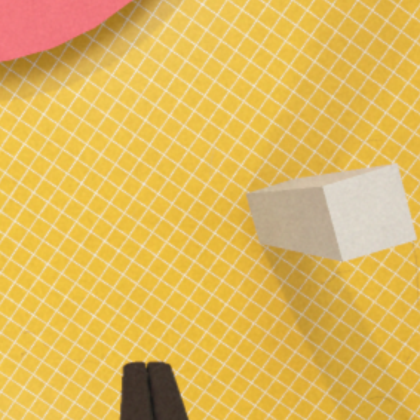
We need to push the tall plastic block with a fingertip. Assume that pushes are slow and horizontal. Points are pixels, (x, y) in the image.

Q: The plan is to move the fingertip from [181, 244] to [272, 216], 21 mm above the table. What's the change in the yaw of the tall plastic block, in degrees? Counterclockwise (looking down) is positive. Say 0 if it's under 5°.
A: 0
